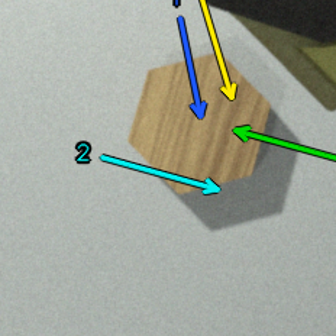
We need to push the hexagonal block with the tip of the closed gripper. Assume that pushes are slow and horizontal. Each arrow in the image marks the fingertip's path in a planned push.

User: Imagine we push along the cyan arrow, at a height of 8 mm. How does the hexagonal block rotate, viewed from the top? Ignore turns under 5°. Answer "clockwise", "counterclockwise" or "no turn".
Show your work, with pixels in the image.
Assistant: The push goes from (102, 157) to (217, 189).
In the image, it goes mostly right.
The center of mass is at (201, 123).
The push's line passes below the center of mass.
Pushing right, below the center of mass, turns it counterclockwise.
Answer: counterclockwise
